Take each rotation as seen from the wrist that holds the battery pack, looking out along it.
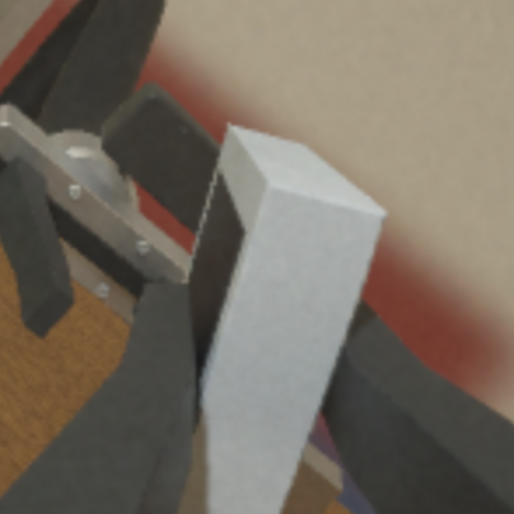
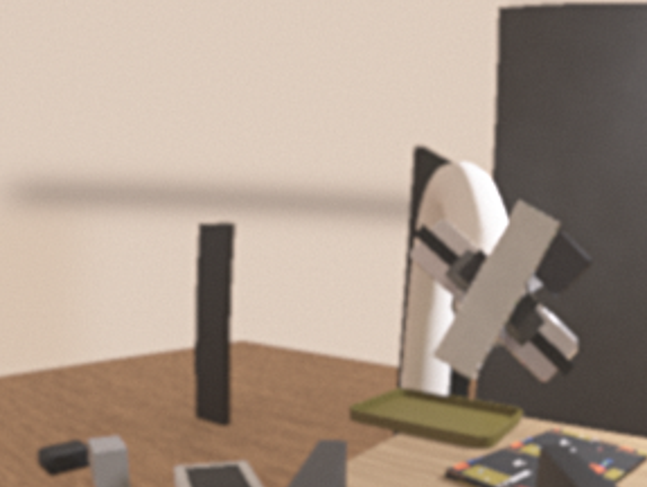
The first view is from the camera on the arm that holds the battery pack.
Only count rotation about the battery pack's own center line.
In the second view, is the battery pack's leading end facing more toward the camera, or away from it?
toward

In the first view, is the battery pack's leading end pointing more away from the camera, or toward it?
away

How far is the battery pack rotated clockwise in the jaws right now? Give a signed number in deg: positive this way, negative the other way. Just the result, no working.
13
